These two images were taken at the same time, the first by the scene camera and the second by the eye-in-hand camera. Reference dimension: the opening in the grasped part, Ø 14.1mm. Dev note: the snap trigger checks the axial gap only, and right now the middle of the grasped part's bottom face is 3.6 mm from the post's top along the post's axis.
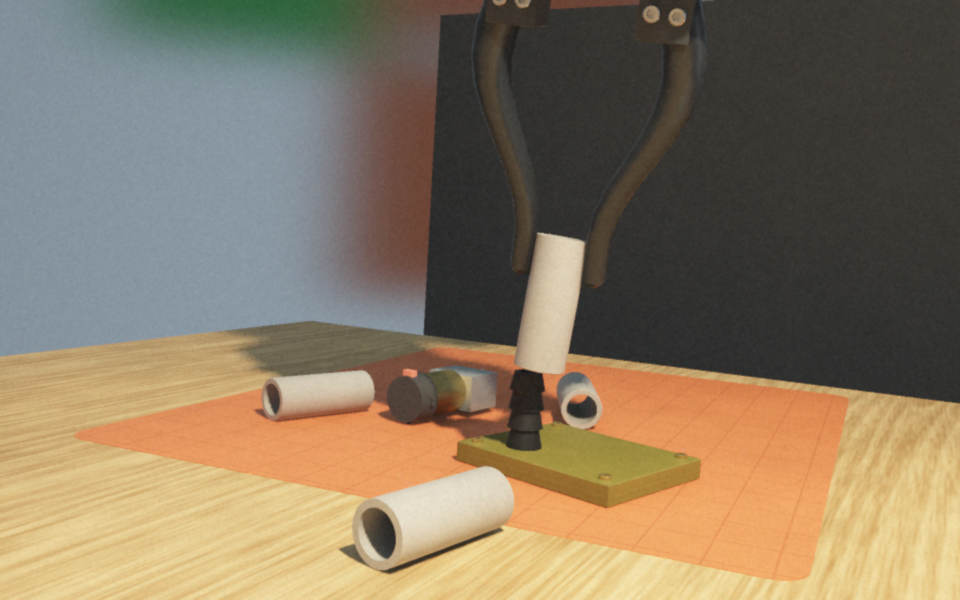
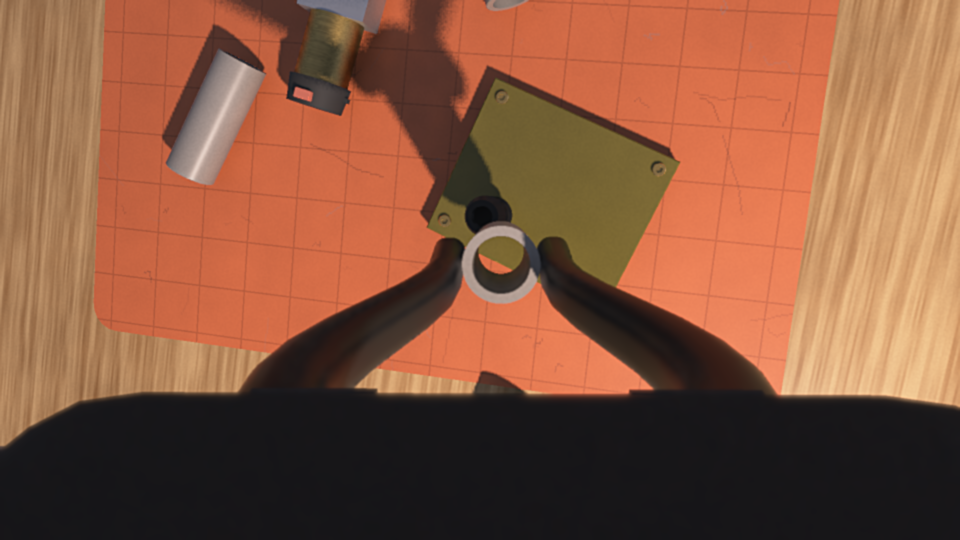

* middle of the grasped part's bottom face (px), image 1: (538, 367)
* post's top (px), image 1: (528, 371)
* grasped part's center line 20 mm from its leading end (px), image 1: (548, 314)
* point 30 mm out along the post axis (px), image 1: (533, 292)
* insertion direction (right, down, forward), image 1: [-0.06, 0.99, 0.08]
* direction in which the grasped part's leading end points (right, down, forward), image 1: [-0.17, 0.98, 0.12]
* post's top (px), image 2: (481, 216)
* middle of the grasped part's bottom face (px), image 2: (501, 251)
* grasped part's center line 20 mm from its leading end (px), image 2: (501, 256)
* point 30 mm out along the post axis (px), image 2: (465, 218)
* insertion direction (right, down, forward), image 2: [0.17, -0.08, 0.98]
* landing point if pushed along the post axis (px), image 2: (502, 250)
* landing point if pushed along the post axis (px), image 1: (538, 377)

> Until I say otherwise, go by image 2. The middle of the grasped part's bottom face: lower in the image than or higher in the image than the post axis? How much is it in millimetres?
10.7 mm lower

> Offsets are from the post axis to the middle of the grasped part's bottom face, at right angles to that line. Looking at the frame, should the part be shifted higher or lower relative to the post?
Higher

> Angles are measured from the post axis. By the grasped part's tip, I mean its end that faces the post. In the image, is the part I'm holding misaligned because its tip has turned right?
No

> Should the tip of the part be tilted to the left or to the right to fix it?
The tip should be tilted to the right.

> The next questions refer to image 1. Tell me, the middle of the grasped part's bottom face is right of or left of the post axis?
right

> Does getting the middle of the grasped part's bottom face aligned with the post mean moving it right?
no
